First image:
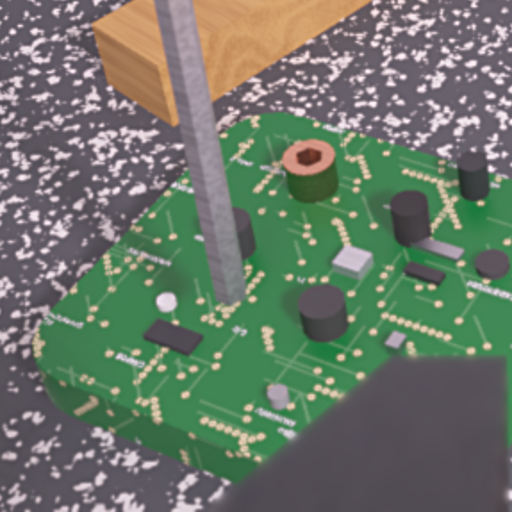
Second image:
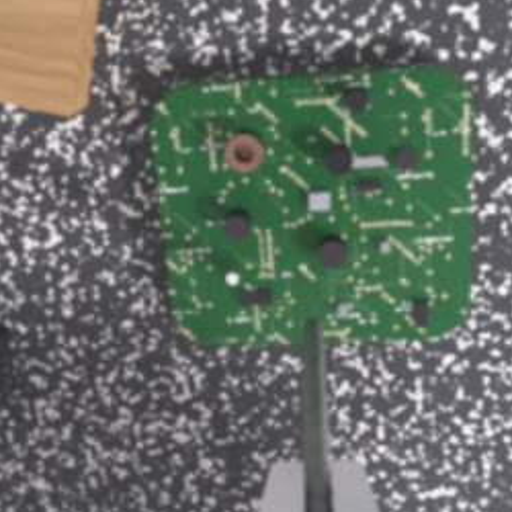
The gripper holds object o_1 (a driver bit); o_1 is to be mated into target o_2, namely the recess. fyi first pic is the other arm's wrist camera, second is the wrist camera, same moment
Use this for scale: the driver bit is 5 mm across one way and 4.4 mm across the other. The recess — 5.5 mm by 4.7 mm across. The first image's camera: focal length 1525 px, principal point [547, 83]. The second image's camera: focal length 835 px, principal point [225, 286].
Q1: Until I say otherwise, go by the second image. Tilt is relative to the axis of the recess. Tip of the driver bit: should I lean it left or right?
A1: Right.
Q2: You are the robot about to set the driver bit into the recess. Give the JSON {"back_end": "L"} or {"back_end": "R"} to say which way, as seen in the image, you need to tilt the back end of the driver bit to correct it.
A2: {"back_end": "L"}
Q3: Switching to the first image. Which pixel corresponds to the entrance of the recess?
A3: [308, 157]
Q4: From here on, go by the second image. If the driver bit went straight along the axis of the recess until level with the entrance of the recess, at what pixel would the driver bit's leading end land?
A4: [314, 307]
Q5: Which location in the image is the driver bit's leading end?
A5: [312, 325]
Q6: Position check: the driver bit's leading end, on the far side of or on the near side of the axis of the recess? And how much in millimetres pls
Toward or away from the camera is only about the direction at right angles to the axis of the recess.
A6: Far side, 36.7 mm
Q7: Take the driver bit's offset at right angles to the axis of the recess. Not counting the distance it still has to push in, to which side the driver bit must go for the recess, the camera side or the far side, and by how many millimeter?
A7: To the camera side, 36.7 mm.
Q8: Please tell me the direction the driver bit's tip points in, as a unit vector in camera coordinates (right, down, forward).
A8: [0.08, -0.37, 0.92]
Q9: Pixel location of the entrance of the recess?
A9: [244, 153]
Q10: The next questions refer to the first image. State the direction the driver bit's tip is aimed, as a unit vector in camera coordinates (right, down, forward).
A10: [0.00, 0.77, 0.64]
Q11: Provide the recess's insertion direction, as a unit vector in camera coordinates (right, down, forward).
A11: [0.04, 0.78, 0.63]
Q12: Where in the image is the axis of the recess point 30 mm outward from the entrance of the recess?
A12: [284, 22]
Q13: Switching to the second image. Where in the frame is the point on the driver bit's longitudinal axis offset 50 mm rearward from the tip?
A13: [316, 433]
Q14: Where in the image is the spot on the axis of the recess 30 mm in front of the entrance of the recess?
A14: [229, 185]
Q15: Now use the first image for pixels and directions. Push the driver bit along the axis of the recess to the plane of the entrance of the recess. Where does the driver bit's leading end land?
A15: [243, 344]
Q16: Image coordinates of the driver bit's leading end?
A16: [231, 295]
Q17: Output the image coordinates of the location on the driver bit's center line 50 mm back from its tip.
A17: [180, 37]
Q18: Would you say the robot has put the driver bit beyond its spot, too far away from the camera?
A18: No
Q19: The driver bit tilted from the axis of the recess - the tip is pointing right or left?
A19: Left
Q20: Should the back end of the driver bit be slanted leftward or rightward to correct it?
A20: It should be slanted leftward.
